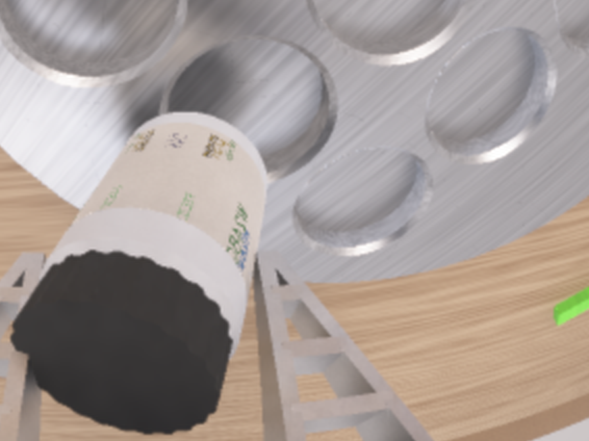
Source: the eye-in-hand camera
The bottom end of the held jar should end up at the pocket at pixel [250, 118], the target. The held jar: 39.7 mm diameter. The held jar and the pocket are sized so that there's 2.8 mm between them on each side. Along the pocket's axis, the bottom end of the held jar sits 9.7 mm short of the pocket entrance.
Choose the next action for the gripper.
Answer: Tilt the held jar's rear end 12.6° to the right and 10.8° further from the camera, pivoting on its leading end. Shift the held jar 17.1 mm to the right and 9.6 mm nearer to the camera. Then slide it straight in.
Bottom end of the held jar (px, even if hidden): [193, 176]
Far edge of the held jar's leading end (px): [199, 229]
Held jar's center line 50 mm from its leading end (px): [137, 312]
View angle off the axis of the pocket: 35.4°
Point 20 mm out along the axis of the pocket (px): [260, 165]
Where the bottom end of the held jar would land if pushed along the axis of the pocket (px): [192, 154]
